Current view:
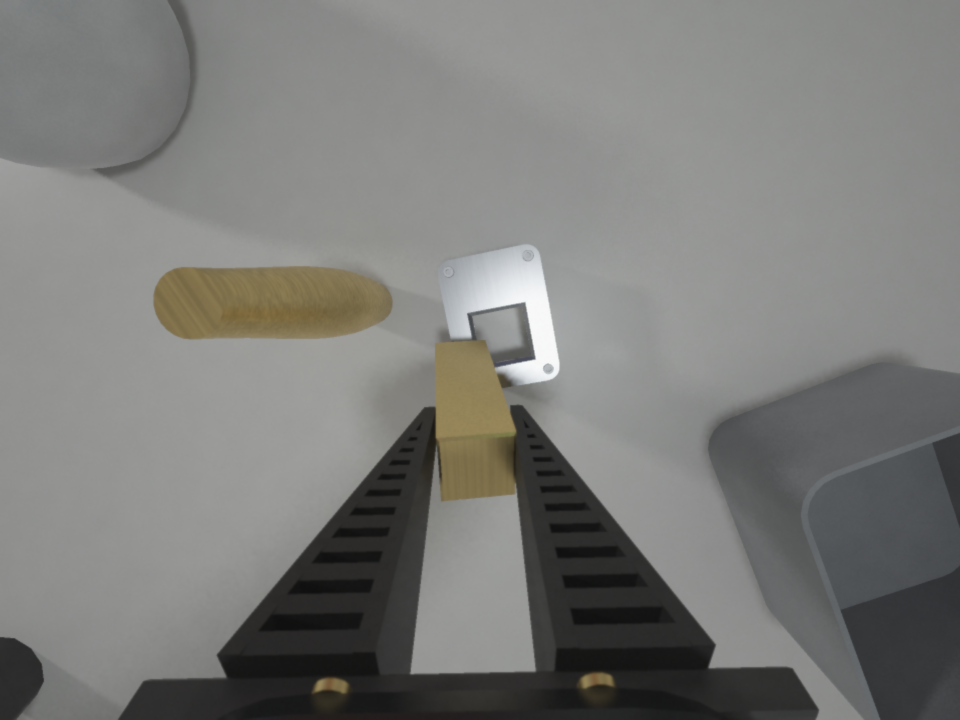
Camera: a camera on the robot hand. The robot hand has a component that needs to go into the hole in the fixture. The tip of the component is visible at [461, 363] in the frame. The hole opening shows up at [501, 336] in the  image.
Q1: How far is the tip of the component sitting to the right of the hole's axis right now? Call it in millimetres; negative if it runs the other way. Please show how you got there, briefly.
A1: Tip at [461, 363], hole at [501, 336]
Gap along the axis ≈ 7.1 mm
Pushed straight in, it lands at [462, 361]
Its miss has a component of 39.3 px to the left
Scale that way ≈ 2.06 px/mm
Offset = 39.3 / 2.06 = 19.1 mm
Answer: -19.1
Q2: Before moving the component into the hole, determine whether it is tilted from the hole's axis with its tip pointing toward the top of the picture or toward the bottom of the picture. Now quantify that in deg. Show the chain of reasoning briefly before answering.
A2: Tip at [461, 363]
50 mm back along its center line: [470, 419]
If it were straight, that would be at [447, 385]
The difference has a component of 36.1 px toward the bottom of the picture
At about 2.76 px/mm, that's 36.1 / 2.76 = 13.1 mm
Its rear end leans asin(13.1 / 50) = 15° that way, so its tip points toward the top of the picture
Answer: up, 15°
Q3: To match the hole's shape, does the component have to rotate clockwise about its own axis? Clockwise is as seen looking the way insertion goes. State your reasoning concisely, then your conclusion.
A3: Across its tip, its midline runs from [438, 365] to [483, 362]
Matched to the hole, that would run from [438, 368] to [483, 358]
So it's rolled about 9° clockwise
Answer: no
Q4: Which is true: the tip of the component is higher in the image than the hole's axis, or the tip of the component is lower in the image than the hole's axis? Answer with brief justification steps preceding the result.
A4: Tip at [461, 363], hole at [501, 336]
Gap along the axis ≈ 7.1 mm
Pushed straight in, it lands at [462, 361]
Its miss has a component of 25.1 px toward the bottom of the picture
Scale that way ≈ 2.05 px/mm
Offset = 25.1 / 2.05 = 12.2 mm
Answer: lower
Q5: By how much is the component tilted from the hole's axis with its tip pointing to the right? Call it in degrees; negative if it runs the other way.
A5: -9
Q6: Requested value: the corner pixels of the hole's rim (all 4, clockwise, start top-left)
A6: [471, 316], [522, 306], [531, 356], [481, 366]
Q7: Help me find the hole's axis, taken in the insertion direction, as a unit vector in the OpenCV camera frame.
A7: [0.05, -0.13, 0.99]
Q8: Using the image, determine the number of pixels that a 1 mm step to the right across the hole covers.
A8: 2.1
